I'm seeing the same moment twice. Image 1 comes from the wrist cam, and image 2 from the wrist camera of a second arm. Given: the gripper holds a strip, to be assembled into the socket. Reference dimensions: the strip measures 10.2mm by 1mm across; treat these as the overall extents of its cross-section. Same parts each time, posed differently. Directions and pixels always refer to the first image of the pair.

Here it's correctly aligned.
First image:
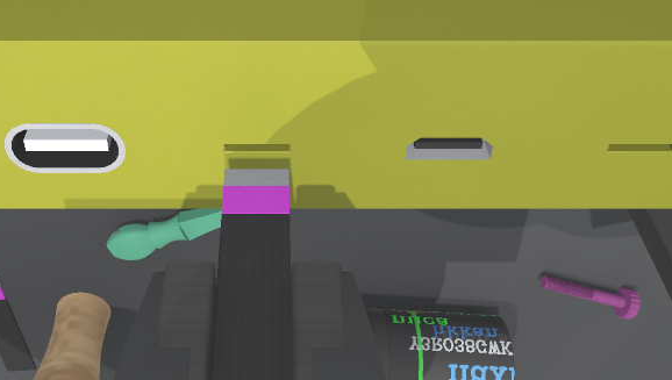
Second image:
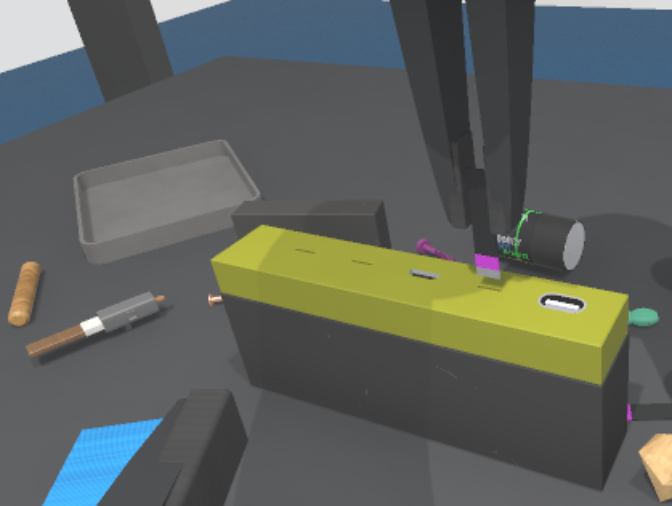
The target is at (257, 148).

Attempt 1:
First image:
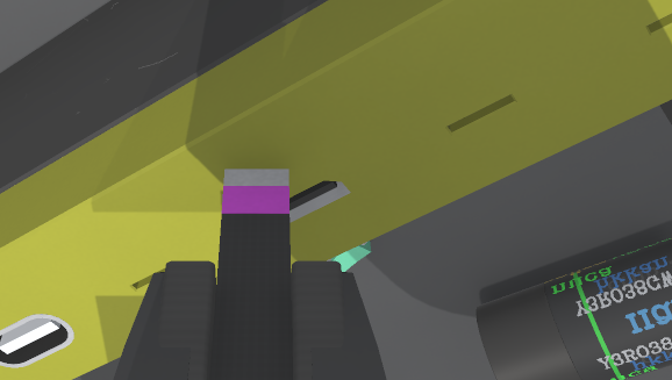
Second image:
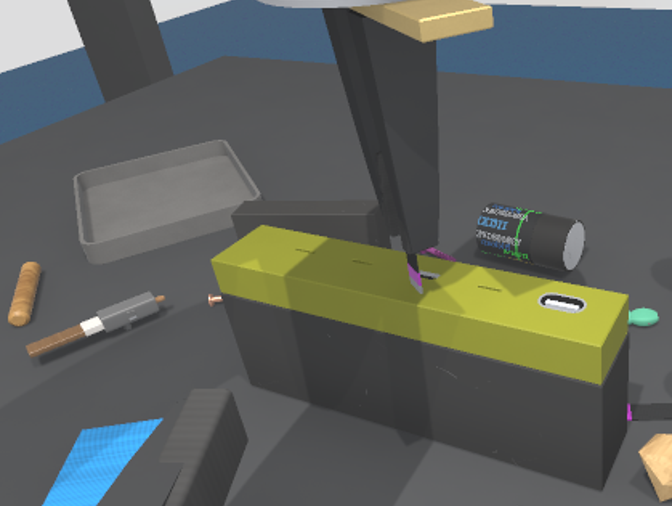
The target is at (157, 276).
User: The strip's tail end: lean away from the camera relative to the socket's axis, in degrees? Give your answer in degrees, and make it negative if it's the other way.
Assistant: 0

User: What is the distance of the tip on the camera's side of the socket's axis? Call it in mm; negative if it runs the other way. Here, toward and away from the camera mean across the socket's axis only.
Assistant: 26.8
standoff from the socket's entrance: 0.2 mm

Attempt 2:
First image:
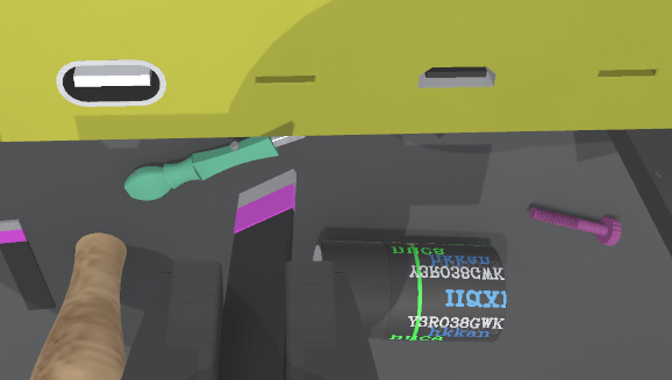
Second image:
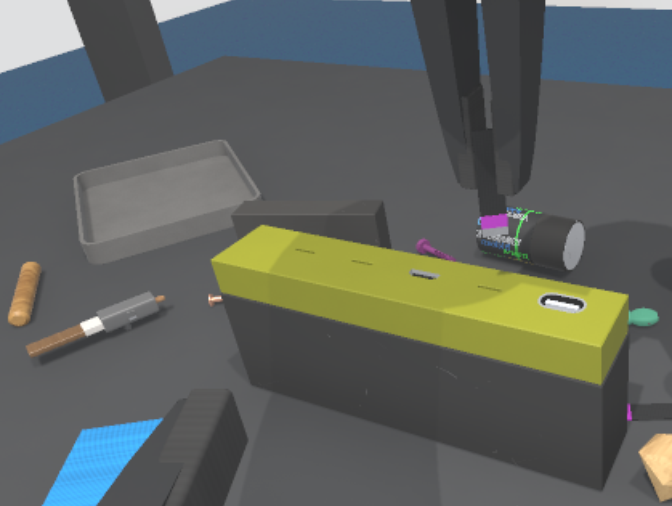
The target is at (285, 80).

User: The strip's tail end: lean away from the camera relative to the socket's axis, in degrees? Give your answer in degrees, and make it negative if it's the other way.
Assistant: -9

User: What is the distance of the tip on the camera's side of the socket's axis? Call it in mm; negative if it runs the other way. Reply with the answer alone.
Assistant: -1.6
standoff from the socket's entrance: 25.0 mm

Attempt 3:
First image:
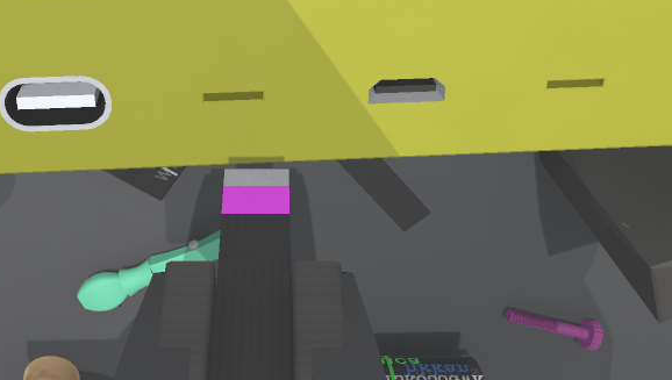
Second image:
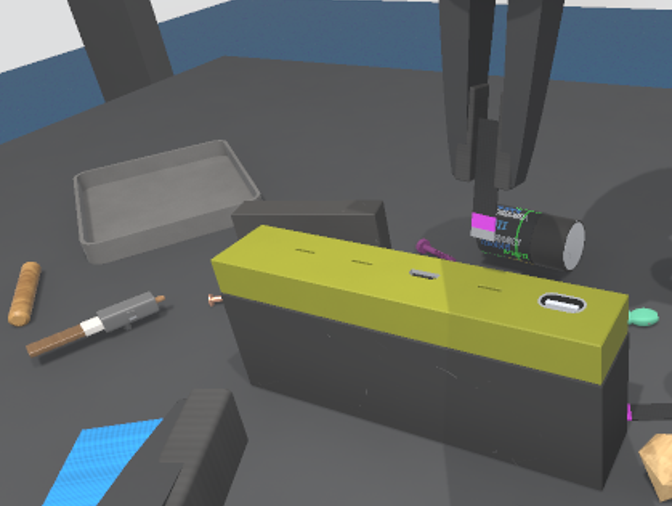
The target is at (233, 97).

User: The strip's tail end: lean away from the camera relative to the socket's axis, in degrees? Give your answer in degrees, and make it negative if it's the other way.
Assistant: 11

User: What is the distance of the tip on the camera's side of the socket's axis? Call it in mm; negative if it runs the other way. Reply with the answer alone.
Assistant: -3.6
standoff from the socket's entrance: 21.3 mm

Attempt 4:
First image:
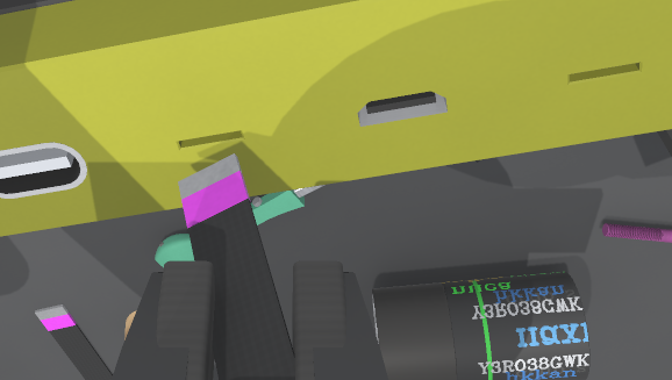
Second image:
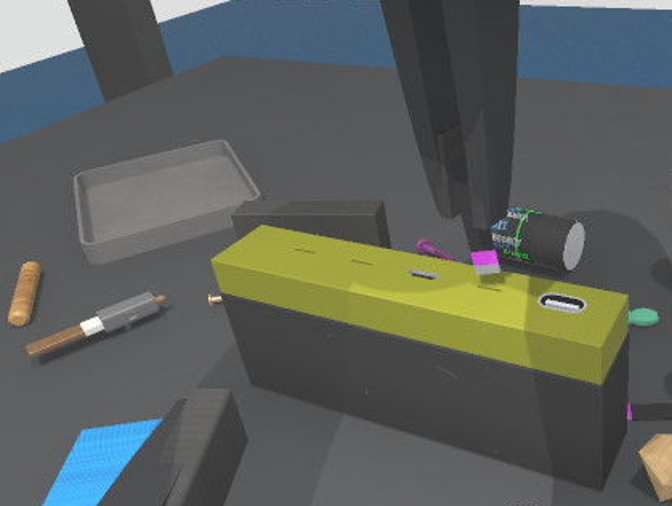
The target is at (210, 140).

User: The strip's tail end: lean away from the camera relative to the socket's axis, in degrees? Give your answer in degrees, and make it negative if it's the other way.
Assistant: 1

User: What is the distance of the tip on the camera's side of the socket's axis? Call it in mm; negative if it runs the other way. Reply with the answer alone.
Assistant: -0.1
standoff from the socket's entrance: 7.2 mm
